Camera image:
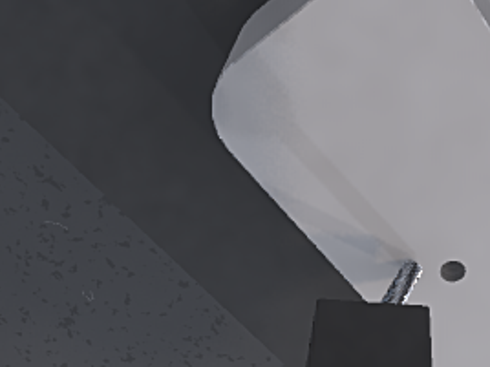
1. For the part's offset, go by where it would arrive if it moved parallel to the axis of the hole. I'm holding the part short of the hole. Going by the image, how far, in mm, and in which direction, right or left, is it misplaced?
7.6 mm, left
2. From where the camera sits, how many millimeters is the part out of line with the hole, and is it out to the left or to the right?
7.6 mm, to the left
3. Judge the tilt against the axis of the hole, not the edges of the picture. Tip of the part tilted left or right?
Right
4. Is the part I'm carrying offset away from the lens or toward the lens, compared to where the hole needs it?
It's offset toward the lens.
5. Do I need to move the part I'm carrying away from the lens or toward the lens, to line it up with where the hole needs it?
I need to move it away from the lens.
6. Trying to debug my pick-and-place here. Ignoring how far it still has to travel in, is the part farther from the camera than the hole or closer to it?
Closer
